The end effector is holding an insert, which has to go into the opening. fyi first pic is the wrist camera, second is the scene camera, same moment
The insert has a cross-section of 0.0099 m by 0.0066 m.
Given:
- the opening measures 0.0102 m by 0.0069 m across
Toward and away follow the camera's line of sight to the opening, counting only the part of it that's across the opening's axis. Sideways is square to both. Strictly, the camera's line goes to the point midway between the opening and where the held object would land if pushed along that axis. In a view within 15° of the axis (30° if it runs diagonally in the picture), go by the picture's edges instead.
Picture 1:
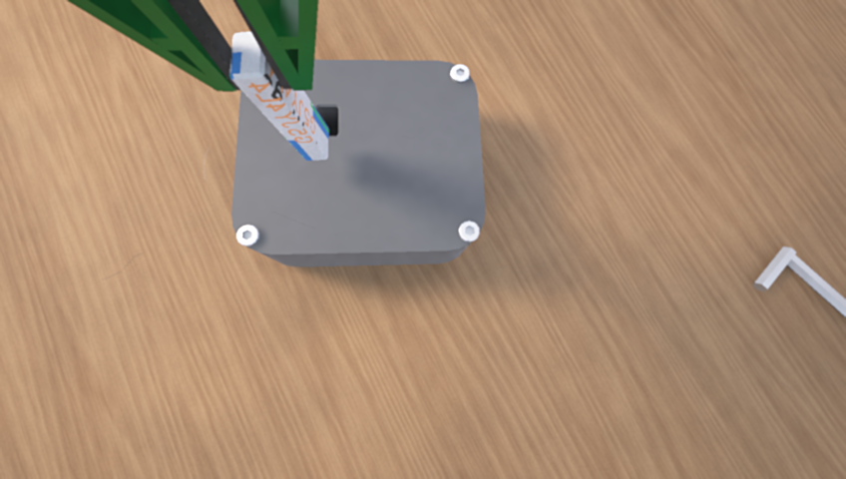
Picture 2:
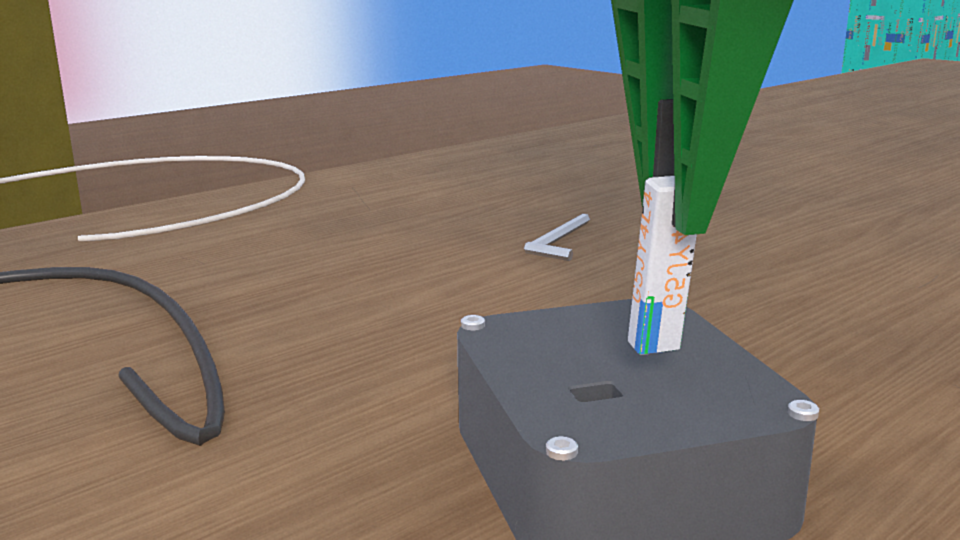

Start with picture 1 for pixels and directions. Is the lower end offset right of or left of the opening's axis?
Left

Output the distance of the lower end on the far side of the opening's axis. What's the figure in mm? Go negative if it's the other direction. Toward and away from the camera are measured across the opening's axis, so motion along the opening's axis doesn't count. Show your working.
Picture 1: lower end at [317, 144], opening at [327, 120]
Picture 2: lower end at [653, 346], opening at [596, 391]
Let g be the gap along the axis, d the offset away from picture 1's camera, and s the offset to the right in picture 1
s ≈ -5.3 mm
In picture 1 it looks -5.2 mm out along the axis: 0.51 g + 0.86 d + 0.03 s = -5.2
In picture 2 it looks 10.2 mm out along the axis: 0.89 g - 0.32 d + 0.32 s = 10.2
Solving: g = 9.3 mm, d = -11.4 mm
Answer: -11.4

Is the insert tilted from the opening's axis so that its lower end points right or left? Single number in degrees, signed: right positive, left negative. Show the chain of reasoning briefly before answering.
Lower end at [317, 144]
30 mm back along its center line: [266, 78]
If it were straight, that would be at [285, 78]
The difference has a component of 18.0 px left
At about 5.02 px/mm, that's 18.0 / 5.02 = 3.6 mm
Its tail end leans asin(3.6 / 30) = 7° that way, so its lower end points right
Answer: 7
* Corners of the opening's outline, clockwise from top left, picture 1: [316, 105], [338, 105], [338, 135], [315, 135]
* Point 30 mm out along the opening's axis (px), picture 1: [302, 54]
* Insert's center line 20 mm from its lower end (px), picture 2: [664, 262]
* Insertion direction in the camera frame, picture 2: [0.01, 0.94, 0.34]
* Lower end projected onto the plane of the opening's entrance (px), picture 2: [651, 385]
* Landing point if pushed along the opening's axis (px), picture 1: [324, 158]
